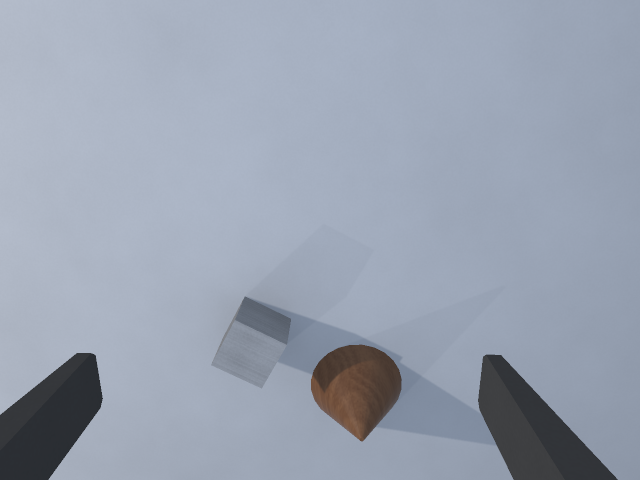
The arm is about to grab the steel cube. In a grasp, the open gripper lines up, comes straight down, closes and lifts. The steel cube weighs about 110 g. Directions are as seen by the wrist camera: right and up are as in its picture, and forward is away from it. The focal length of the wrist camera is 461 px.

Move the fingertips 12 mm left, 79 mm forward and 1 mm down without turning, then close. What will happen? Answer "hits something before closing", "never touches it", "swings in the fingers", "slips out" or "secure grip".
secure grip
